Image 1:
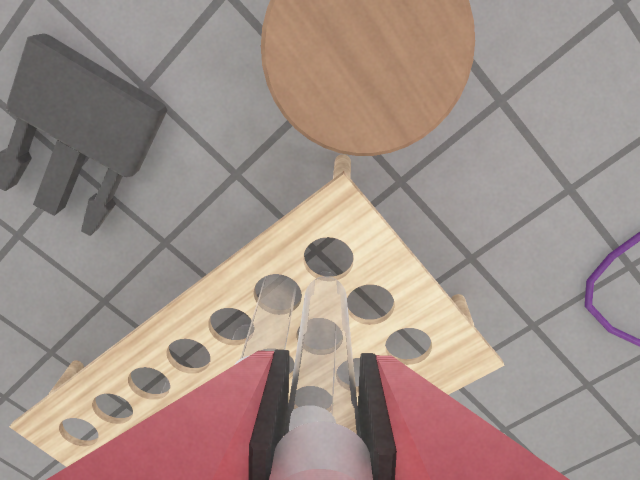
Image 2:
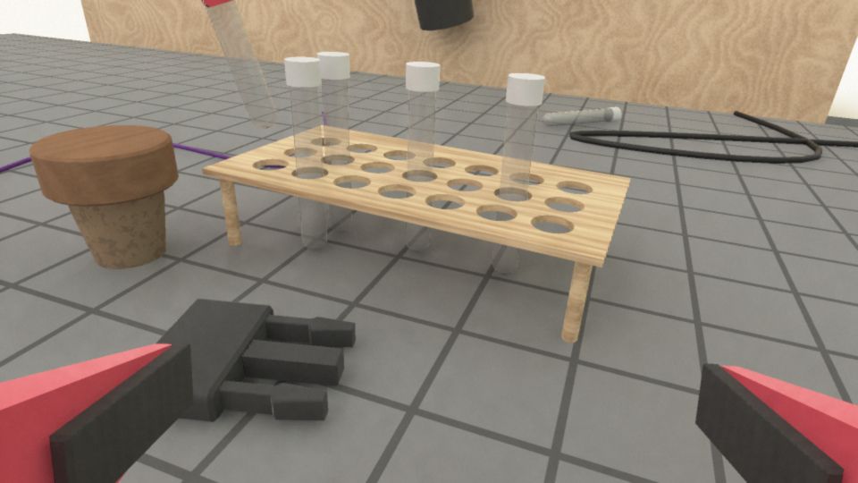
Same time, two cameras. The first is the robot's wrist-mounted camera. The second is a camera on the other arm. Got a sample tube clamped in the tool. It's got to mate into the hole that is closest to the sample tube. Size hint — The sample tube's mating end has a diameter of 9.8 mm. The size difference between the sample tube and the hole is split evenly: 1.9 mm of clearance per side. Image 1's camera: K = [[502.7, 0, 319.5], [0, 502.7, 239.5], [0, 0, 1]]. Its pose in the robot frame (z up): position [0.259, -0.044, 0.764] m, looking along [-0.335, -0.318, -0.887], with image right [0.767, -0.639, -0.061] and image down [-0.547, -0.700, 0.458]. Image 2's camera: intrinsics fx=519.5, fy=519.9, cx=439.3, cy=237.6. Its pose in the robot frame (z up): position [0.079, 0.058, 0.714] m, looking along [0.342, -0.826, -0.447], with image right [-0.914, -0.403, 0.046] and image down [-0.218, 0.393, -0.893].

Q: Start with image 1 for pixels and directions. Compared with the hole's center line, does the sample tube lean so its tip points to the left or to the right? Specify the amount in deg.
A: Left, 1 degree

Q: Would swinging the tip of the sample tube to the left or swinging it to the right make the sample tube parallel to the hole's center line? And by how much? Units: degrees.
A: Right, 1 degree

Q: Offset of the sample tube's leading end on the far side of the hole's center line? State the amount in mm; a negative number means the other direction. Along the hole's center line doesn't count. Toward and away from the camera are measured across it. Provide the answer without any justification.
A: 0.5

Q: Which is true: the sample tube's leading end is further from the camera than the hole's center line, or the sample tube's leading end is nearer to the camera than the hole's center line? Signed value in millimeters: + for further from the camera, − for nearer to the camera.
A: 0.5
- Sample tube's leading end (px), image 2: (268, 127)
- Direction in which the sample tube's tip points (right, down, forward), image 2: [0.20, 0.84, 0.51]
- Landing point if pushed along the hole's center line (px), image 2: (272, 164)
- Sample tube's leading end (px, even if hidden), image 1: (325, 290)

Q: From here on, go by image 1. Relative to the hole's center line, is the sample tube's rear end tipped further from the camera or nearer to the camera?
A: Nearer

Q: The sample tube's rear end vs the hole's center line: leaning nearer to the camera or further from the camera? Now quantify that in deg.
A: Nearer, 15 degrees
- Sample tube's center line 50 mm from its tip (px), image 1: (323, 400)
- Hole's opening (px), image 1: (328, 259)
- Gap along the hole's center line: 14.4 mm
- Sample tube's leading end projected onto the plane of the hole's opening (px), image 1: (328, 261)
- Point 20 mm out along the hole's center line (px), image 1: (324, 302)
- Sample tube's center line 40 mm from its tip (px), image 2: (224, 14)
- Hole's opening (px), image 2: (270, 164)
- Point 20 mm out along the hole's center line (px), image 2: (265, 112)

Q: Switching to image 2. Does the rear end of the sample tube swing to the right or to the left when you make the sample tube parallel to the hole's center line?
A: Right

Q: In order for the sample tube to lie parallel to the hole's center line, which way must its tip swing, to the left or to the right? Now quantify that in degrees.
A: Left, 15 degrees
